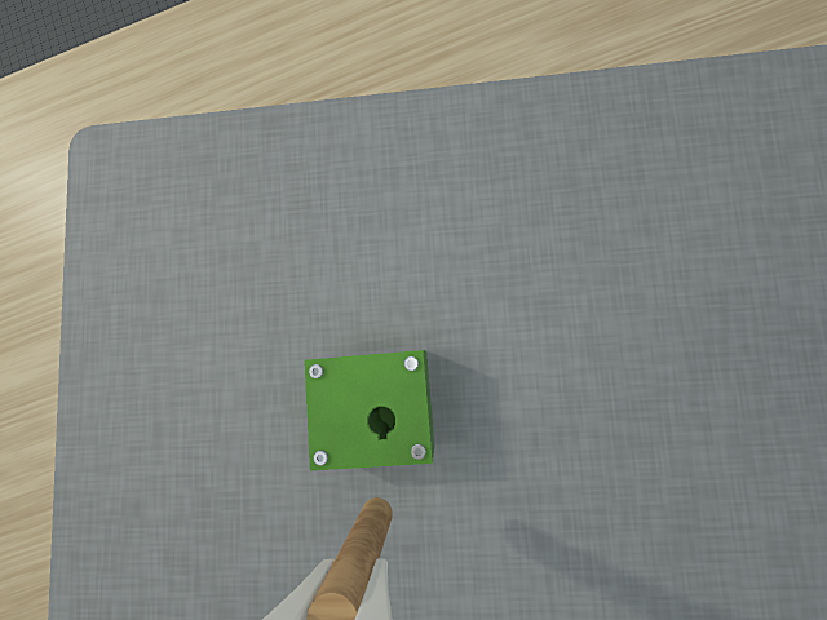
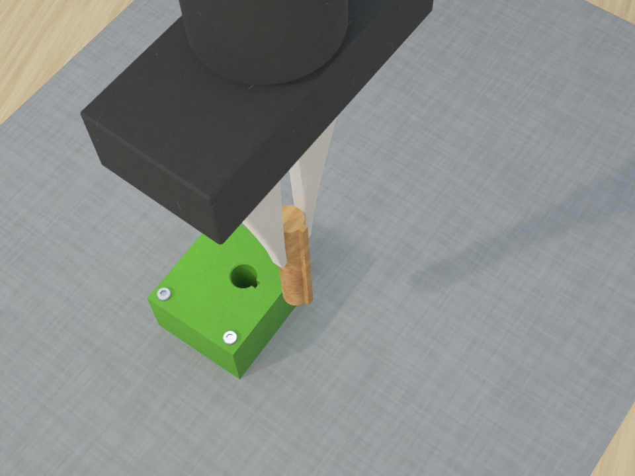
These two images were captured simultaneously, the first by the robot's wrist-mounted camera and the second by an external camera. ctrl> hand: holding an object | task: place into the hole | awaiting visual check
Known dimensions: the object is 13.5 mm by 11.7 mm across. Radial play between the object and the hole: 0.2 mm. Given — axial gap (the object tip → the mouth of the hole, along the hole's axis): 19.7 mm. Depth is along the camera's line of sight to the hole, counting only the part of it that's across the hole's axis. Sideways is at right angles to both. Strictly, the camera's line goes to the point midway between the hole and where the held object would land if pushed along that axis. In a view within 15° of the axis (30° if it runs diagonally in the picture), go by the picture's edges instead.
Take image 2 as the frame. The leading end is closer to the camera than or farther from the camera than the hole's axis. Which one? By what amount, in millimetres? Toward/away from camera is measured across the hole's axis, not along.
Closer, 22.2 mm
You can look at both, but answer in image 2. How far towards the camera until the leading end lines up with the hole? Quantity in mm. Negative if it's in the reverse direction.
-22.2
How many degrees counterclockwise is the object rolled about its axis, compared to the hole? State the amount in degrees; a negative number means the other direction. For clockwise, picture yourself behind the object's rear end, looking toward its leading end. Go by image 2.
-2
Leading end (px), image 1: [377, 513]
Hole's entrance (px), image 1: [381, 420]
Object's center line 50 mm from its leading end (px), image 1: [344, 591]
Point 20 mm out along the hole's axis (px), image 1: [373, 429]
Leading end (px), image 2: [296, 293]
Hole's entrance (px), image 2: [243, 275]
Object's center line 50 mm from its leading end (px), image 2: [290, 234]
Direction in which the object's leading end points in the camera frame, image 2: [0.03, 0.49, 0.87]
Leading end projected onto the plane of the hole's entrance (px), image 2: [298, 312]
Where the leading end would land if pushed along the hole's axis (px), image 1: [385, 495]
